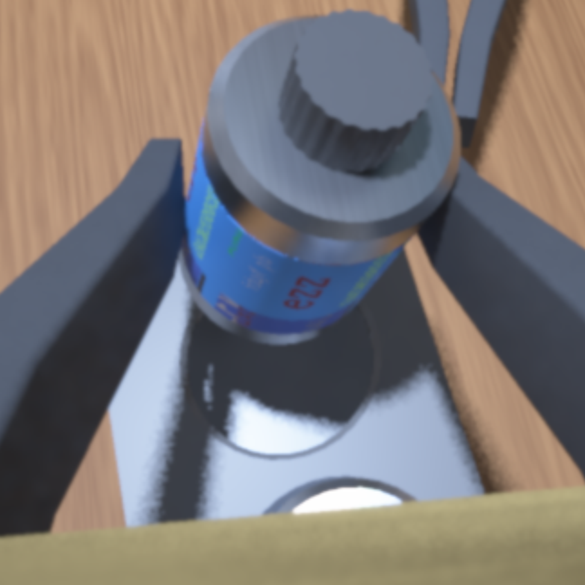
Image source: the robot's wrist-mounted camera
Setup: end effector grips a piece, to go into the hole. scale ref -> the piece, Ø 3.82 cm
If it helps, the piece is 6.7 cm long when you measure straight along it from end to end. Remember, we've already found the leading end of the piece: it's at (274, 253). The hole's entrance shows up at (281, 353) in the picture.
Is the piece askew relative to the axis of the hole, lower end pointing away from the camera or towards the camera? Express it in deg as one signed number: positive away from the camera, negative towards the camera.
-1
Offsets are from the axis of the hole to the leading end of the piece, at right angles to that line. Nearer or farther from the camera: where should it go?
nearer
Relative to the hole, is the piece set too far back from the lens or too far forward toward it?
Too far back from the lens, 14.8 mm.
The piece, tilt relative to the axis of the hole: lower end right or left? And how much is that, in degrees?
10 deg left
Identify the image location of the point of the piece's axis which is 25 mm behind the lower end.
(299, 201)
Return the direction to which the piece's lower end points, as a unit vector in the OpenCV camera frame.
[-0.29, 0.47, 0.83]
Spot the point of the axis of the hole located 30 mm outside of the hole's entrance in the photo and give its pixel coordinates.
(283, 315)
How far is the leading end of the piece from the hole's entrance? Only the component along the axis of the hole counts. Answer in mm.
Hard to tell from nearly end-on: roughly 18 to 38 mm. A side view would settle it.
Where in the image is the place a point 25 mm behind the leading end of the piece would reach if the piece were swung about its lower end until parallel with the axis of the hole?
(274, 203)
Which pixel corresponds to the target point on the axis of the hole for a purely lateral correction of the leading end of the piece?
(282, 325)
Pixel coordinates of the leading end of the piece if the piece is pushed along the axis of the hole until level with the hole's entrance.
(274, 288)
